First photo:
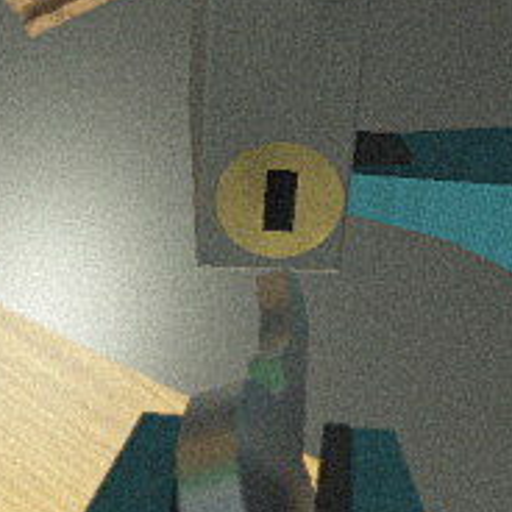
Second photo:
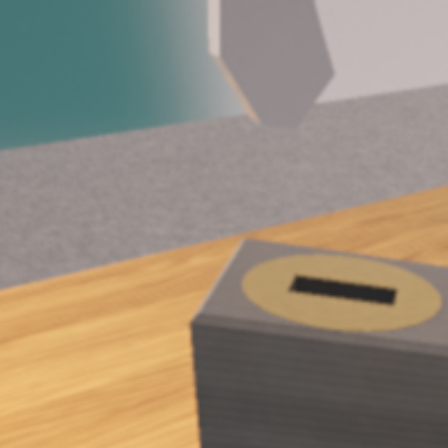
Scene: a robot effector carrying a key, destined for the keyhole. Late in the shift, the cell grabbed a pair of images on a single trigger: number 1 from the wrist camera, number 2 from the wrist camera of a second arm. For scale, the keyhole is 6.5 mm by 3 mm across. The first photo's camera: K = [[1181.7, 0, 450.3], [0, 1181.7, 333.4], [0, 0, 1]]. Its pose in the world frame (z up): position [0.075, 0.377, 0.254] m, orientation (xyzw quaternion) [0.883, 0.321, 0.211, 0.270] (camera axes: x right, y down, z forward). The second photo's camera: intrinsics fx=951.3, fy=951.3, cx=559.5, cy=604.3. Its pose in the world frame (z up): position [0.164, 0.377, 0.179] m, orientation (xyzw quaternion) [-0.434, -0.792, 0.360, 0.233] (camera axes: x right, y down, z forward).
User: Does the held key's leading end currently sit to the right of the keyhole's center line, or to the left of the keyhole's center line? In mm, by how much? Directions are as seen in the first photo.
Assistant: 1.1 mm left
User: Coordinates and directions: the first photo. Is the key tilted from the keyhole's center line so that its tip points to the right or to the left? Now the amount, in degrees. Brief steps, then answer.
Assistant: Tip at (284, 285)
30 mm back along its center line: (267, 488)
If it were straight, that would be at (321, 494)
The difference has a component of 51.5 px to the left
At about 14.43 px/mm, that's 51.5 / 14.43 = 3.6 mm
Its rear end leans asin(3.6 / 30) = 7° that way, so its tip points to the right
Final answer: 7° right
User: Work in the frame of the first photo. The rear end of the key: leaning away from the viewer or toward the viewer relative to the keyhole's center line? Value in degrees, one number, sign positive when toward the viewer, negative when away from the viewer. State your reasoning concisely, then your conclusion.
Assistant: Tip at (284, 285)
30 mm back along its center line: (267, 488)
If it were straight, that would be at (321, 494)
The difference has a component of 13.9 px toward the viewer
At about 11.06 px/mm, that's 13.9 / 11.06 = 1.3 mm
Its rear end leans asin(1.3 / 30) = 2° that way, so its tip points away from the viewer
Final answer: 2
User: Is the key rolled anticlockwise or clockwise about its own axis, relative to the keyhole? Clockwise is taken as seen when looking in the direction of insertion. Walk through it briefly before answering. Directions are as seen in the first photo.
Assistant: Across its tip, its midline runs from (269, 289) to (298, 281)
Matched to the keyhole, that would run from (269, 284) to (299, 286)
So it's rolled about 24° anticlockwise
Final answer: Anticlockwise
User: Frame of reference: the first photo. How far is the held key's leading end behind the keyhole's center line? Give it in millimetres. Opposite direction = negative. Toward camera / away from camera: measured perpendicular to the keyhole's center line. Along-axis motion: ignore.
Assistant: 4.1
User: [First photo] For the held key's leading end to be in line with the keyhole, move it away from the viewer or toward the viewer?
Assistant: Toward
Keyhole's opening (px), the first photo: (280, 200)
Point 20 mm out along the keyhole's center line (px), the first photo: (300, 305)
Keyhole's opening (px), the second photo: (344, 290)
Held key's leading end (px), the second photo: (272, 123)
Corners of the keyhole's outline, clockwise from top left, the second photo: (295, 275), (398, 289), (394, 307), (287, 292)
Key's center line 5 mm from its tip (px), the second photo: (273, 21)
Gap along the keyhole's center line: 9.1 mm
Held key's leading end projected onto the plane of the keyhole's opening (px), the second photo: (276, 281)
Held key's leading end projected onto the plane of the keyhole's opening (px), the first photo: (276, 239)
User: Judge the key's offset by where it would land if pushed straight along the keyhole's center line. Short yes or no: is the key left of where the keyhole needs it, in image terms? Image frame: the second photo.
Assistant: Yes
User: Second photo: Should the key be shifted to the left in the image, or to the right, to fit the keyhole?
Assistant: It should be shifted to the right.
